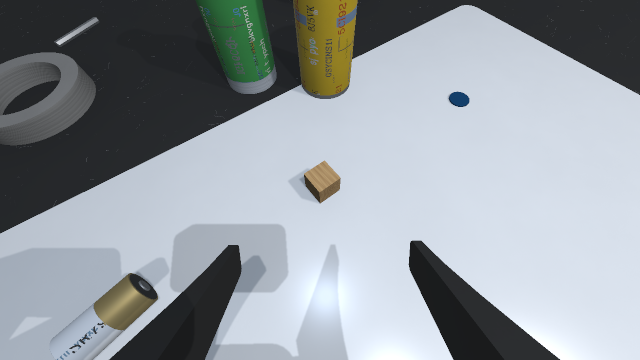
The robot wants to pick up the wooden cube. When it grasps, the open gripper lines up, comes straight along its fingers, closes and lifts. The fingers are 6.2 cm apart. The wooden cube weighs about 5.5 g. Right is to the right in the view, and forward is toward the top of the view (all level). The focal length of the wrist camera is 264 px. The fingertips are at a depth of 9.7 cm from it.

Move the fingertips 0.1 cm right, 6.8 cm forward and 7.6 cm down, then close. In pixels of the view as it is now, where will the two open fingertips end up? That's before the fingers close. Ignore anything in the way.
(284, 187) and (367, 185)

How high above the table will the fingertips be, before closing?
2.7 cm

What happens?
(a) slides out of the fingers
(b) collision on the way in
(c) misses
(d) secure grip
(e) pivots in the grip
c
